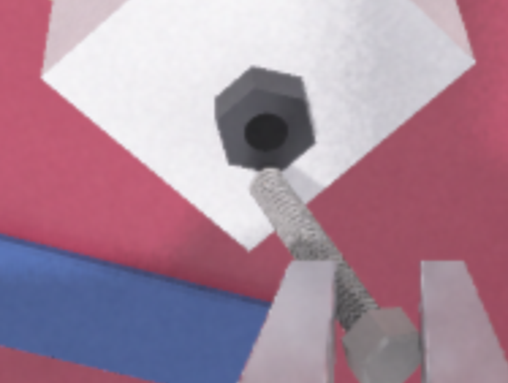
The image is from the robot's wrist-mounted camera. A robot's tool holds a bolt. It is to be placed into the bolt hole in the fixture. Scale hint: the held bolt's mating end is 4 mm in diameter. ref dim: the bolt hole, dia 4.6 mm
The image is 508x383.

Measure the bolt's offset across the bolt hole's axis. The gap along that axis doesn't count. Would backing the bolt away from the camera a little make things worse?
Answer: Yes

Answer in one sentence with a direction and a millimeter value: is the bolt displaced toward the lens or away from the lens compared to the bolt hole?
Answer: It is displaced 5 mm away from the lens.

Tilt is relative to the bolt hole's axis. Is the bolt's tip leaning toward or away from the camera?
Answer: It's leaning toward the camera.

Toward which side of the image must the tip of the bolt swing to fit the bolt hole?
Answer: Right

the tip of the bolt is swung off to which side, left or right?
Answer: left

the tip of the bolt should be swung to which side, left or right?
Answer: right
